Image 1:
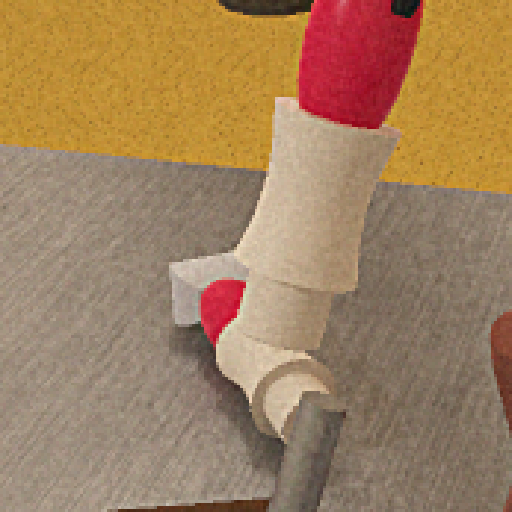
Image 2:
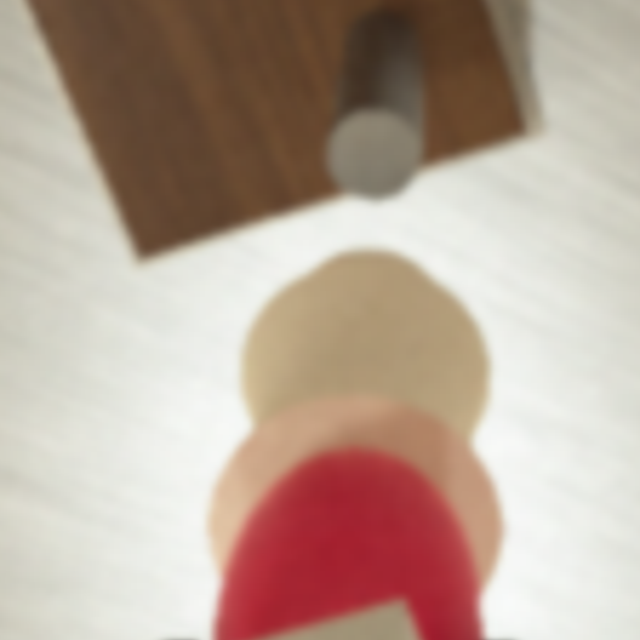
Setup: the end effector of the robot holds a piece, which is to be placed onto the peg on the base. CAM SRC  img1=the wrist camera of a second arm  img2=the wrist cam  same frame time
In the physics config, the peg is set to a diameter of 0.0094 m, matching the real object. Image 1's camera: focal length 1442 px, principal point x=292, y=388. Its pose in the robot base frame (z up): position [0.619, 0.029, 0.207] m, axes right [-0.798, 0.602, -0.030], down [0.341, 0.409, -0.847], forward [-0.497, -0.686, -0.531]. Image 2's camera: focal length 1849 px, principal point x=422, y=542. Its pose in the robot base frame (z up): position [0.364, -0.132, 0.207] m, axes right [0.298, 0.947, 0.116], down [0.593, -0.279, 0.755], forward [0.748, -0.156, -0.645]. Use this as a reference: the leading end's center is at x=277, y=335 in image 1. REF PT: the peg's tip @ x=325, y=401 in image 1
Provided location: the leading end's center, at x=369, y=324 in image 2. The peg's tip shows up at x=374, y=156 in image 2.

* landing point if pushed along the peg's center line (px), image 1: x=261, y=391
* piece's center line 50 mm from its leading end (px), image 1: x=351, y=71

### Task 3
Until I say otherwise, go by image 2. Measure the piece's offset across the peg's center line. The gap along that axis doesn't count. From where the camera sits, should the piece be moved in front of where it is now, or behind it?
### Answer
in front
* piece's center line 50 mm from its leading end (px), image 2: x=352, y=584
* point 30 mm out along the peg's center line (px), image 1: x=368, y=254
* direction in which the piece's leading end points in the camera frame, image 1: [-0.26, 0.91, 0.31]
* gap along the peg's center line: 11.5 mm
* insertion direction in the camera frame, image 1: [-0.26, 0.91, 0.31]
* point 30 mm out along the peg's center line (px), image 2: x=366, y=264
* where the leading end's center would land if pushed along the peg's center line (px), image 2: x=372, y=281

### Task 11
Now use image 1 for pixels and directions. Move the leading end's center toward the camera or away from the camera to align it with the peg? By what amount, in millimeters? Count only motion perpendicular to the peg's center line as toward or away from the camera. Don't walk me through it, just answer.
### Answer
away, 5.2 mm

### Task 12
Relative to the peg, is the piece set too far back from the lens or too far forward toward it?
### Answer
Too far forward toward the lens, 5.2 mm.
